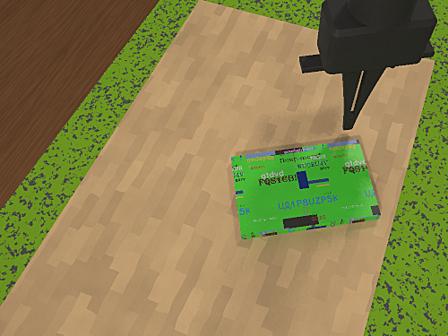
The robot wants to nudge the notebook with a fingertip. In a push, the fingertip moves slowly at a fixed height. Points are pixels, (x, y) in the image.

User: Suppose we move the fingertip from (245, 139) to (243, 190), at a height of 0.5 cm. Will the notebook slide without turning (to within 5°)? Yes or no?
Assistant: No
